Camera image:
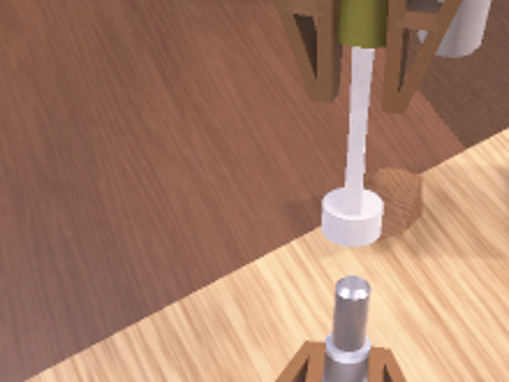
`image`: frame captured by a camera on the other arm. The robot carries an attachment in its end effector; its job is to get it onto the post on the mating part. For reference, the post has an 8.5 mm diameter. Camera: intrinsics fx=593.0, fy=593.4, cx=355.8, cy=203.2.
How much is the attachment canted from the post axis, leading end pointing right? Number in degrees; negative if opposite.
1
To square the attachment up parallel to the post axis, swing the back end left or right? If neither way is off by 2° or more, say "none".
none
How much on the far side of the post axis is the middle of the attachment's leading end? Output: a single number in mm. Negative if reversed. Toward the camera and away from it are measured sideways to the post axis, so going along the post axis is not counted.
21.4
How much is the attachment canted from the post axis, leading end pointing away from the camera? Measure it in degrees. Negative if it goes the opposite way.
1
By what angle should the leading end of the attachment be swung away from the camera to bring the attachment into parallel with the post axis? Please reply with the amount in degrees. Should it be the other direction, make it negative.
-1
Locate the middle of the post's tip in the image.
(353, 283)
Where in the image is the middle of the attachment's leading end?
(351, 230)
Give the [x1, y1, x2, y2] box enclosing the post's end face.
[341, 275, 365, 290]
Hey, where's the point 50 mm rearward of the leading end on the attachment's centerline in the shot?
(364, 43)
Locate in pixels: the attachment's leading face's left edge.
(321, 227)
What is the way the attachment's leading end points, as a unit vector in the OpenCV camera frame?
[-0.06, 0.84, 0.53]
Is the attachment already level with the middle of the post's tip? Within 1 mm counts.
Yes
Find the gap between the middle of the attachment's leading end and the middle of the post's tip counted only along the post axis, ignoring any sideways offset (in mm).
0.6 mm
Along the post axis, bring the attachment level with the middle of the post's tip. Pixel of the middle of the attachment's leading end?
(350, 231)
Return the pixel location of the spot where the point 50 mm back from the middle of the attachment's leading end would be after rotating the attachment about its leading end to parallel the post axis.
(366, 41)
